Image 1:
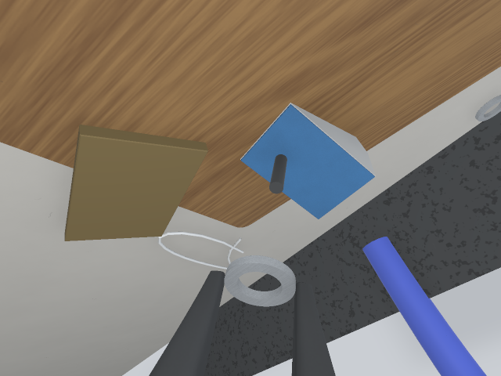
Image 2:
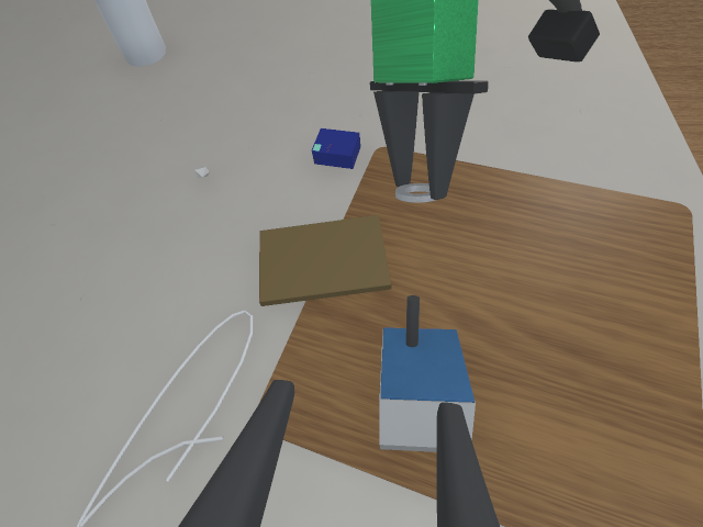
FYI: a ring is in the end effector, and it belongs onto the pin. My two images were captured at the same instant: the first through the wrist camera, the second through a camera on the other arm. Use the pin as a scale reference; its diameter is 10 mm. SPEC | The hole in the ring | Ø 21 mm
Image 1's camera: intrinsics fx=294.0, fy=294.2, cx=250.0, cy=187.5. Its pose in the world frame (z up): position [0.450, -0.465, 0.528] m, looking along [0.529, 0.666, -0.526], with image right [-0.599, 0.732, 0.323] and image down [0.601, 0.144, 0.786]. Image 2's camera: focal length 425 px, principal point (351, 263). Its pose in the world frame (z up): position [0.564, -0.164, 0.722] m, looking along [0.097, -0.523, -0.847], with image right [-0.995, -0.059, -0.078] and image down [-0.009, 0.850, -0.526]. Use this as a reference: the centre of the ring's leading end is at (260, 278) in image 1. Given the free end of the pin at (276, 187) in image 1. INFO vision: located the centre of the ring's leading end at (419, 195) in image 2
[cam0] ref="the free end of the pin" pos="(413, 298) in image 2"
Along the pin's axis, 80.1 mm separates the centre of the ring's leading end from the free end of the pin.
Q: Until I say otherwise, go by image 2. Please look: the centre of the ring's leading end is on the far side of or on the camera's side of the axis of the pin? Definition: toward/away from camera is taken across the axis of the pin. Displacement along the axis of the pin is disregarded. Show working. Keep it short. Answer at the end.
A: Image 2: leading end at (419, 195), pin at (413, 298)
Image 1: leading end at (260, 278), pin at (276, 187)
Let g be the gap along the axis, d the offset away from image 2's camera, and s the offset to the right in image 2
s ≈ 1.8 mm
In image 2 it looks 72.0 mm out along the axis: 0.89 g + 0.45 d = 72.0
In image 1 it looks -0.1 mm across the axis (right is positive): -0.81 d + 0.58 s = -0.1
Solving: g = 80.2 mm, d = 1.4 mm
Answer: Far side
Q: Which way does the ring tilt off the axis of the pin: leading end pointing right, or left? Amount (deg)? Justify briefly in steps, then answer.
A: Leading end at (419, 195)
10 mm back along its center line: (419, 181)
If it were straight, that would be at (419, 181)
The difference has a component of 0.4 px left
At about 1.46 px/mm, that's 0.4 / 1.46 = 0.3 mm
Its tail end leans asin(0.3 / 10) = 2° that way, so its leading end points right
Answer: Right, 2 degrees
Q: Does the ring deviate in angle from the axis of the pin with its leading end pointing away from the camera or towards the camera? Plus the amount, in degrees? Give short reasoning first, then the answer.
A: If it were straight, the ring would be seen about 77° from end-on
It's seen about 73° from end-on
Its tail end leans 77 - 73 = 4° towards the camera, so its leading end points away from the camera
Answer: Away, 4 degrees
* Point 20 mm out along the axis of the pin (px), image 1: (273, 205)
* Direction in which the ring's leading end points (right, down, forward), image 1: [0.14, -0.60, 0.79]
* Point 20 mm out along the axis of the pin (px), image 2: (414, 274)
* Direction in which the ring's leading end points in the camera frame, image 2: [0.06, 0.90, 0.43]
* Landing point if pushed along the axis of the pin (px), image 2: (415, 297)
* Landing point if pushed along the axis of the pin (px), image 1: (276, 185)
